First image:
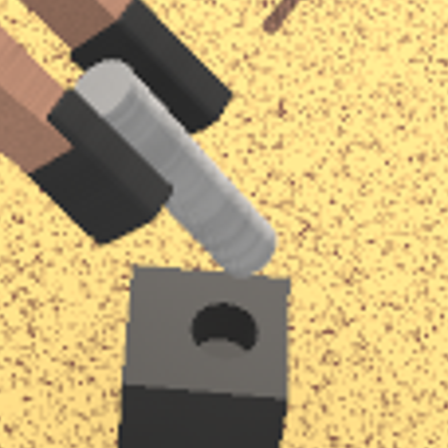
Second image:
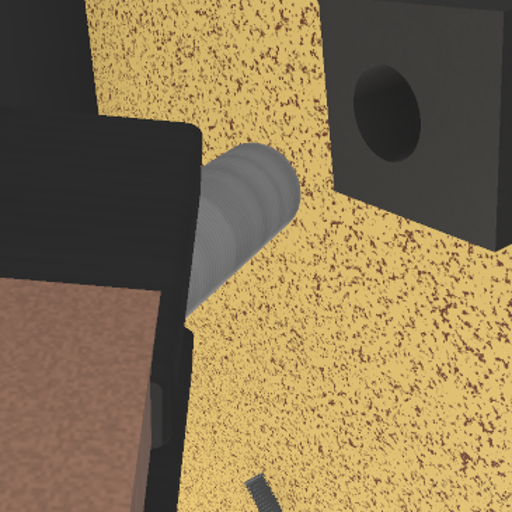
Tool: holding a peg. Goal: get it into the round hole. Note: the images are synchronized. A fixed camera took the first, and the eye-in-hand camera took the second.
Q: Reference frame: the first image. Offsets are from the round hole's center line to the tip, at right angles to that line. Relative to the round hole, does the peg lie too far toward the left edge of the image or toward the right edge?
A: It lies too far toward the right edge.
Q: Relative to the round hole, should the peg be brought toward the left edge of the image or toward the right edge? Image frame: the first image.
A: It should be brought toward the left edge.
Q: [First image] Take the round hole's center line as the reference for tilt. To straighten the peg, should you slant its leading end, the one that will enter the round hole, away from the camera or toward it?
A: toward
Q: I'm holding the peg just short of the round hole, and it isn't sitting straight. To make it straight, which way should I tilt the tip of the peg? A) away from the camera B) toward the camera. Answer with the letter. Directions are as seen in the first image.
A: B
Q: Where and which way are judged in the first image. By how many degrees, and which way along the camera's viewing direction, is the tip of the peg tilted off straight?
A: 9° away from the camera
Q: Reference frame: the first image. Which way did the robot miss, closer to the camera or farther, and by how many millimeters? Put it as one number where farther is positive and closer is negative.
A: +4.8 mm
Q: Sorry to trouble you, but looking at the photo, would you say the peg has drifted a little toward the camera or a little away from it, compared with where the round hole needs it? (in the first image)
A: away
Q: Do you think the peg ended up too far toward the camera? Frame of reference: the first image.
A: No
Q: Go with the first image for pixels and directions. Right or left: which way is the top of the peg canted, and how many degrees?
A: Left, 32 degrees
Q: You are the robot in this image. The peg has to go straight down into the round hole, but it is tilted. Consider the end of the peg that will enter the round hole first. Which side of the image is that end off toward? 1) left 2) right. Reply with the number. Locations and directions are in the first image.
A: 2
